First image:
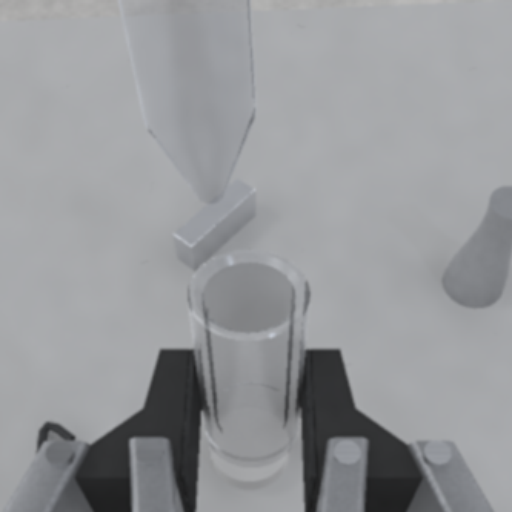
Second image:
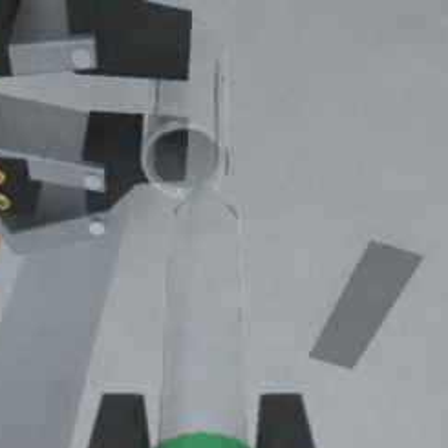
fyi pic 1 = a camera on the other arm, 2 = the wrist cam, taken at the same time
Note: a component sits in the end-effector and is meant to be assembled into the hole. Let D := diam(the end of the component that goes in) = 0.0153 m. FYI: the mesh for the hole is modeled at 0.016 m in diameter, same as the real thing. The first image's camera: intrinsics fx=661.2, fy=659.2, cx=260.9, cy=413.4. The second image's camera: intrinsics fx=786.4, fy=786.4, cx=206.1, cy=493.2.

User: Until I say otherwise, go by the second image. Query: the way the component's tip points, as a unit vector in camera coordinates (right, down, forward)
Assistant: [0.01, -0.83, 0.56]
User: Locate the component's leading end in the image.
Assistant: x=205, y=187
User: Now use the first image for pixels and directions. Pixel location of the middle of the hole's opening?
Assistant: x=248, y=291
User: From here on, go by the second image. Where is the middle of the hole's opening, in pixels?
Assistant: x=184, y=162
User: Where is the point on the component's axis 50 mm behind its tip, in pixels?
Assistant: x=203, y=353
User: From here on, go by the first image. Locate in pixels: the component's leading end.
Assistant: x=211, y=195
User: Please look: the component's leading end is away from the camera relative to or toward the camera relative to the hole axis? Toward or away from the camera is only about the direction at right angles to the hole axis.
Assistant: away
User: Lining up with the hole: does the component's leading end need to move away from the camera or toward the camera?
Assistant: toward
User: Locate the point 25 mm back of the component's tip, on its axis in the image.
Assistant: x=188, y=26
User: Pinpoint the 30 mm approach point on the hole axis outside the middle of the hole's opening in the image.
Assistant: x=245, y=132
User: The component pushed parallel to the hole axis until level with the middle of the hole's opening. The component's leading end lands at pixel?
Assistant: x=217, y=271
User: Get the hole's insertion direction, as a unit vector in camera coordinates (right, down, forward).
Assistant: [0.00, 0.54, 0.84]
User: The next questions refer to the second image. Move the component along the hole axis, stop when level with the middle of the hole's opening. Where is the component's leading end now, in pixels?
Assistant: x=205, y=142
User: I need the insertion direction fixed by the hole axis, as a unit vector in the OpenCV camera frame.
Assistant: [0.01, -0.85, 0.52]
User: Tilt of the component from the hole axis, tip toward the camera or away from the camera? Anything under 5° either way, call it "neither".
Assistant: neither
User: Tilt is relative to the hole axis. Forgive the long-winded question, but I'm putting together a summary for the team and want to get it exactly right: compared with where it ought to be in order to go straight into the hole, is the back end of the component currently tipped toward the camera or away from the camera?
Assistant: Toward
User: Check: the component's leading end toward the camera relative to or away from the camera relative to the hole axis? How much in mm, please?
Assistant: toward, 5.5 mm
